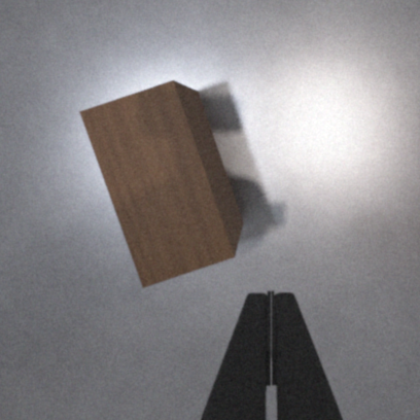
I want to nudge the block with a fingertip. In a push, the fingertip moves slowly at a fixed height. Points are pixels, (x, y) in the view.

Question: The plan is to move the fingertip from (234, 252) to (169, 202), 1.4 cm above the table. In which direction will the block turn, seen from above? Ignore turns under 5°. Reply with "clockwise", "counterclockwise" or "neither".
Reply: clockwise
